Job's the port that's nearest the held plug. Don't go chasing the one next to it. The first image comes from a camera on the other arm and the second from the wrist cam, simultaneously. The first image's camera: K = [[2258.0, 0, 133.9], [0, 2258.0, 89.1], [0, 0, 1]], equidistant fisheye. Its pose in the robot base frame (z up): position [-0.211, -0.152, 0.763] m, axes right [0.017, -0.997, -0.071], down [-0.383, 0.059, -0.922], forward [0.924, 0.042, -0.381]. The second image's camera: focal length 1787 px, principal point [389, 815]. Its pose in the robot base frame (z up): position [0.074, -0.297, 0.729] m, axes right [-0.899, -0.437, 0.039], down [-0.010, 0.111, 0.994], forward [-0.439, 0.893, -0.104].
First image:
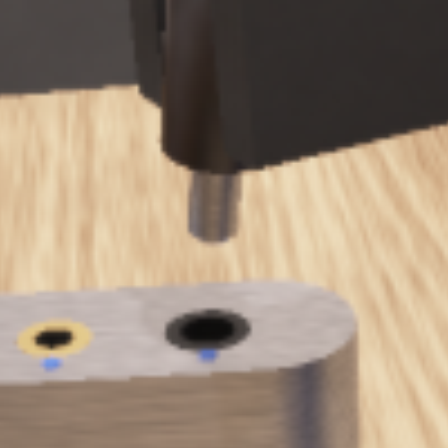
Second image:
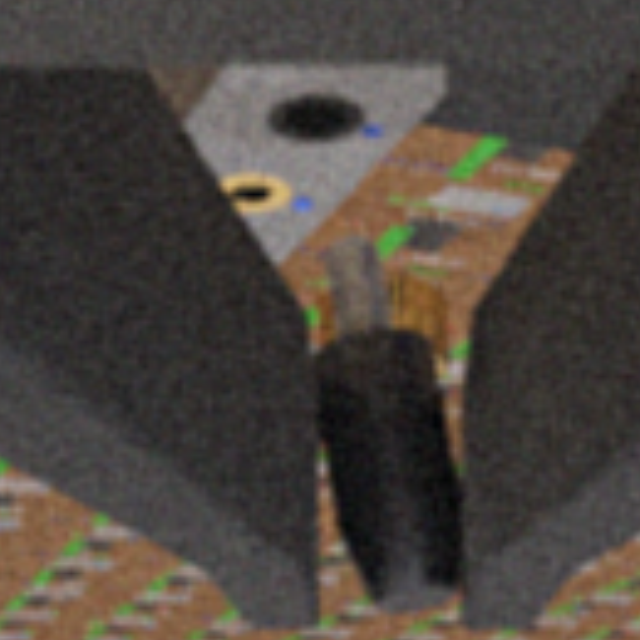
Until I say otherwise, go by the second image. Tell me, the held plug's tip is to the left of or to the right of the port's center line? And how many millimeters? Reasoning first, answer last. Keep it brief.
Leading end at [350, 247], port at [316, 118]
Gap along the axis ≈ 12.9 mm
Pushed straight in, it lands at [345, 117]
Its miss has a component of 29.2 px to the right
Scale that way ≈ 10.46 px/mm
Offset = 29.2 / 10.46 = 2.8 mm
=> right, 2.8 mm

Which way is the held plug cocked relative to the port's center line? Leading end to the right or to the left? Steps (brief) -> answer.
Leading end at [350, 247]
30 mm back along its center line: [406, 547]
If it were straight, that would be at [362, 556]
The difference has a component of 43.6 px to the right
At about 10.79 px/mm, that's 43.6 / 10.79 = 4.0 mm
Its tail end leans asin(4.0 / 30) = 8° that way, so its leading end points to the left
=> left

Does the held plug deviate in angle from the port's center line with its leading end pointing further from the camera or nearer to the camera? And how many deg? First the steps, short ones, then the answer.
If it were straight, the held plug would be seen about 66° from end-on
It's seen about 64° from end-on
Its tail end leans 66 - 64 = 2° nearer to the camera, so its leading end points further from the camera
=> further, 2 deg
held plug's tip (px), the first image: [212, 234]
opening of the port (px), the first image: [207, 330]
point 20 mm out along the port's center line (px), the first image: [196, 165]
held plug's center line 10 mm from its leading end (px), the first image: [217, 153]
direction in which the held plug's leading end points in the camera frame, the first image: [-0.03, 0.88, 0.47]
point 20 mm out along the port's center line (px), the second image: [323, 320]
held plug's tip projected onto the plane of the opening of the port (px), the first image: [219, 340]
